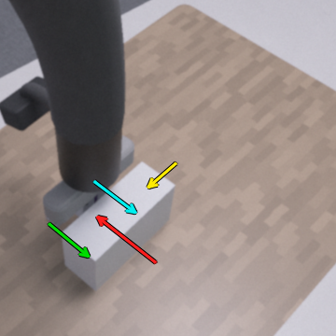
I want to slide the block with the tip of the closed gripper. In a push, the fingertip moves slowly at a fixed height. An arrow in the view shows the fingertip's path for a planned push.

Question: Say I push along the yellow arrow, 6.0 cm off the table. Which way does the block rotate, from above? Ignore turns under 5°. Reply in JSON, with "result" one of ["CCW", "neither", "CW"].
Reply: {"result": "neither"}
